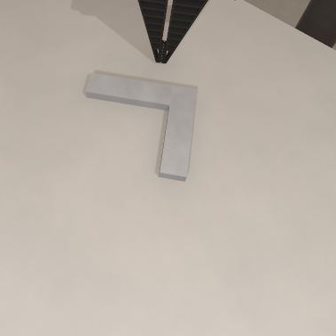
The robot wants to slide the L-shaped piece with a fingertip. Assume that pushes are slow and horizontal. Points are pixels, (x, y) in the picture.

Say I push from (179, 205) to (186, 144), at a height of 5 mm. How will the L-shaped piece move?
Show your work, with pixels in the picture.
In the picture, it goes mostly up.
The center of mass is at (154, 112).
The push's line passes right of the center of mass.
Pushing up, right of the center of mass, turns it counterclockwise.
Answer: It slides, and turns counterclockwise by about 15° (seen from above).
